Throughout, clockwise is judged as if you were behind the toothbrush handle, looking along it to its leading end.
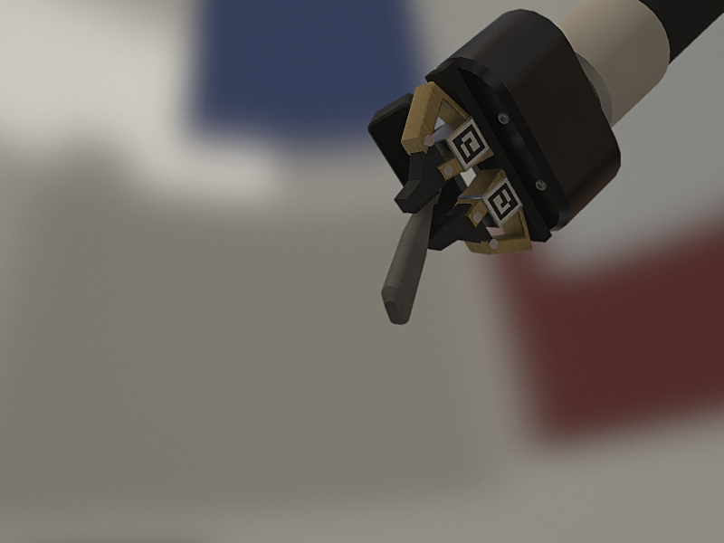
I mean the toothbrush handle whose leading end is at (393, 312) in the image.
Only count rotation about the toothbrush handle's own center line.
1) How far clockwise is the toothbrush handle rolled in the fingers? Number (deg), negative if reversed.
-16
